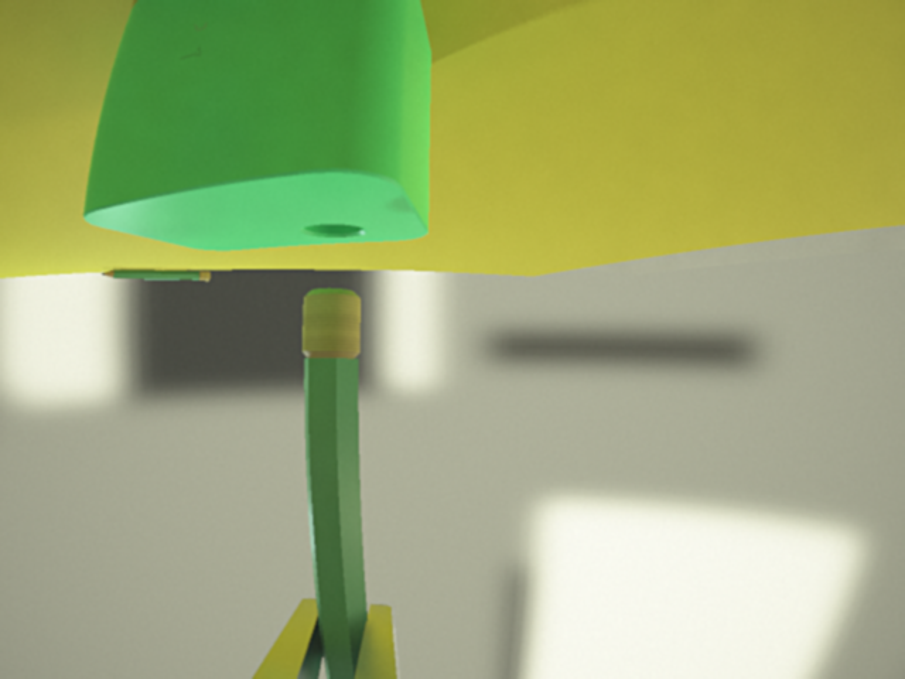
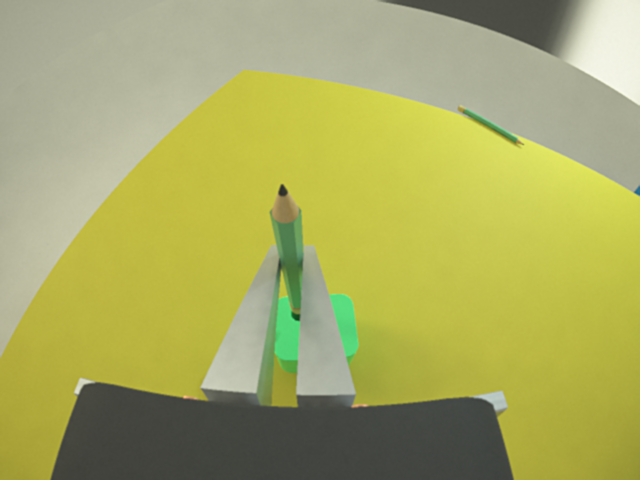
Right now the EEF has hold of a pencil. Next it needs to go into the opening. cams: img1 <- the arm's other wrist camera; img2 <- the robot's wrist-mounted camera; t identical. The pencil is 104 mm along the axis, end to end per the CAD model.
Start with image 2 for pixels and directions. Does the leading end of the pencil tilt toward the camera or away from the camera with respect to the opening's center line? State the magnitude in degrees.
Away, 7°
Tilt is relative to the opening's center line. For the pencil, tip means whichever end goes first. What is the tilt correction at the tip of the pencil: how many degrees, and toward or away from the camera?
7° toward the camera
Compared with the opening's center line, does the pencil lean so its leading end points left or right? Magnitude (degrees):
Right, 1°
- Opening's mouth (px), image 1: [333, 231]
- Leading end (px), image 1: [332, 292]
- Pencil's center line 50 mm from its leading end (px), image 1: [340, 594]
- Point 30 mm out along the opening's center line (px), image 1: [334, 418]
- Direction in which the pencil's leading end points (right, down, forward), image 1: [0.00, -1.00, 0.08]
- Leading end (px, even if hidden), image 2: [298, 306]
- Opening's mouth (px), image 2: [299, 313]
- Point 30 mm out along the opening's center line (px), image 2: [297, 290]
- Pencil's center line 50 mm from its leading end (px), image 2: [293, 270]
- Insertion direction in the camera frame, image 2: [-0.03, 0.58, 0.81]
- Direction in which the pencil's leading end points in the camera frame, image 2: [-0.02, 0.48, 0.88]
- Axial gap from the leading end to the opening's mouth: 9.8 mm
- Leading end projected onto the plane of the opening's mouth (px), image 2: [299, 313]
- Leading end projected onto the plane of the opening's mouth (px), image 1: [333, 231]
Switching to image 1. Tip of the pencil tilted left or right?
Right
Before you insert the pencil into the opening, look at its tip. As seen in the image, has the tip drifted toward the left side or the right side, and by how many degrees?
The right side, 2 degrees
